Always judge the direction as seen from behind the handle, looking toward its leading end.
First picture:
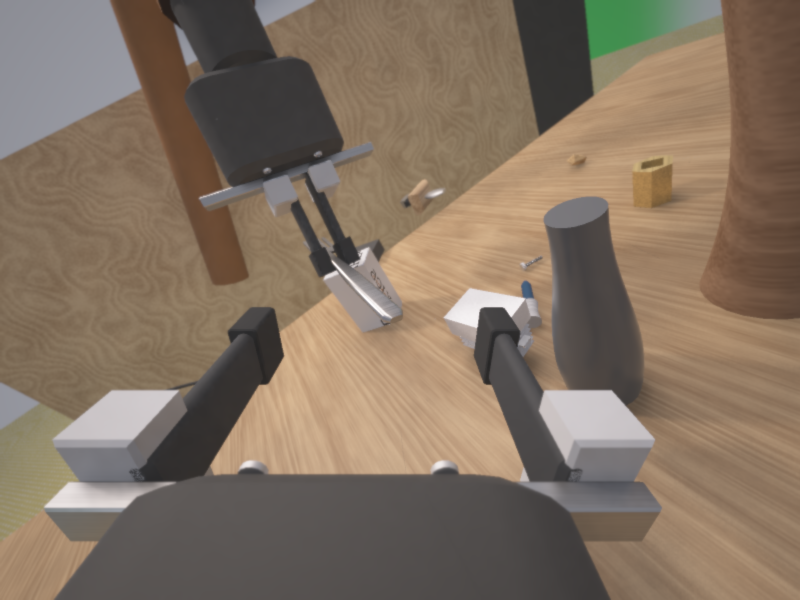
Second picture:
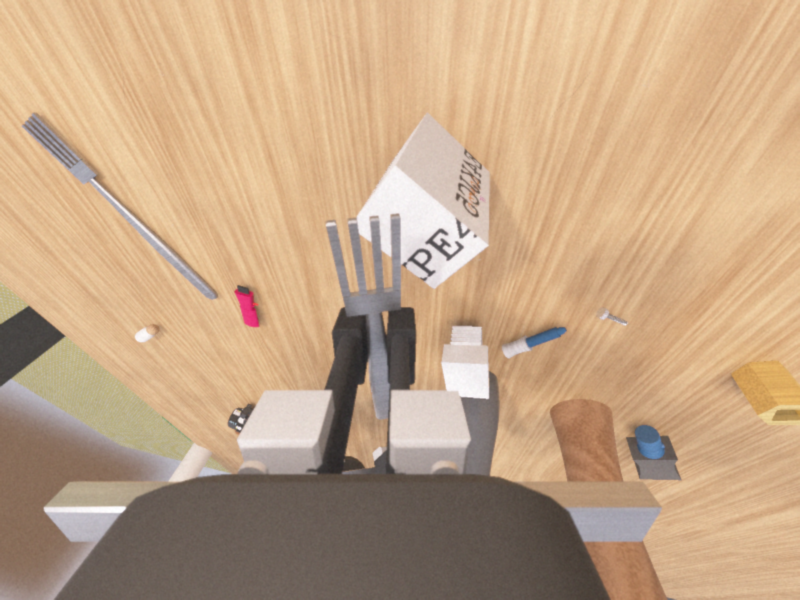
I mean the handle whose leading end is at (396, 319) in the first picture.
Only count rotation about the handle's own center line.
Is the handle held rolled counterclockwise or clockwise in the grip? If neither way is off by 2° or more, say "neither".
counterclockwise
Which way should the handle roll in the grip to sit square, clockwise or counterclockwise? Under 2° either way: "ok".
clockwise
